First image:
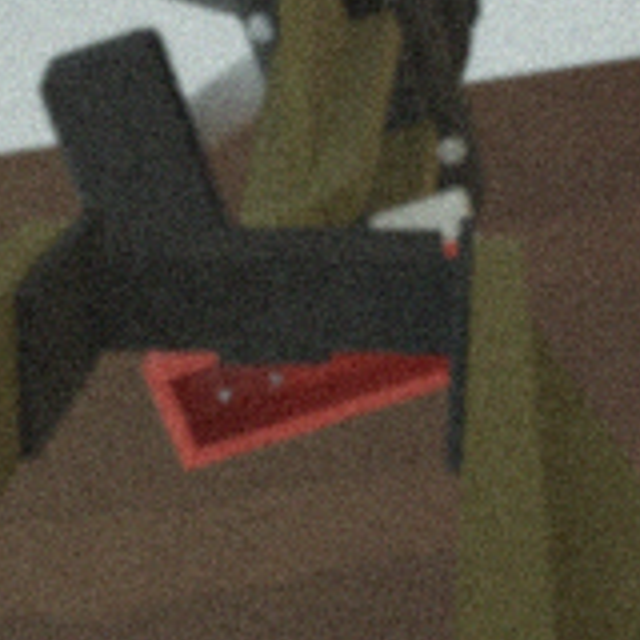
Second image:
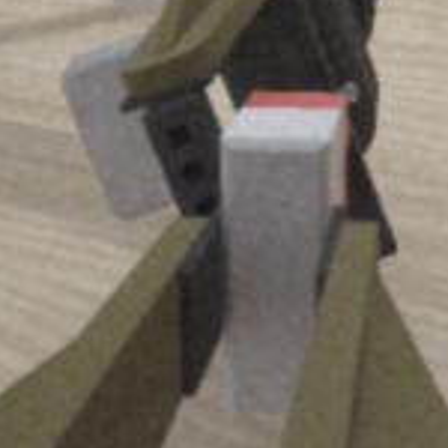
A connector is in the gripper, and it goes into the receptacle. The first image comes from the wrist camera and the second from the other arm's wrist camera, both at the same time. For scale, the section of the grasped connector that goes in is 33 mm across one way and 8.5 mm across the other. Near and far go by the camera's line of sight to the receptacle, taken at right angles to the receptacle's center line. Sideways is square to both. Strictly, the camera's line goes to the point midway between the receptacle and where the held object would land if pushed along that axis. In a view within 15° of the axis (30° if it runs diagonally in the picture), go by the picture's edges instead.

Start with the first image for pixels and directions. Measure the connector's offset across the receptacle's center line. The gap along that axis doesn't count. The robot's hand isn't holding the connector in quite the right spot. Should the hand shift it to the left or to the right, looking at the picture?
It should shift it to the right.
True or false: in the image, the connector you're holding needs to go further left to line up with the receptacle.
False
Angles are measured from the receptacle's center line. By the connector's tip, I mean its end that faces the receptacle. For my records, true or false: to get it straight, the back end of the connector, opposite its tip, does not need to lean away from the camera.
False
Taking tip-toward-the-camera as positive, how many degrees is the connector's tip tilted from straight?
-11 degrees
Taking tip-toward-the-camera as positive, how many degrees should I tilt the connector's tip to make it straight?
11 degrees
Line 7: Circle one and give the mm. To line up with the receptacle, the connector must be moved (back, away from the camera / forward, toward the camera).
Back, away from the camera, 13.3 mm
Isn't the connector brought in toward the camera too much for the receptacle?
Yes
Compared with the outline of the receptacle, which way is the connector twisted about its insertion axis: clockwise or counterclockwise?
It's twisted clockwise.
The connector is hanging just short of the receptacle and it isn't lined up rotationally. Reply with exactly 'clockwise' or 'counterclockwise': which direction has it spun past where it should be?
clockwise
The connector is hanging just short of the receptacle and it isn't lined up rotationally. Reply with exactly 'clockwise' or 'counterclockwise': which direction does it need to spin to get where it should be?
counterclockwise
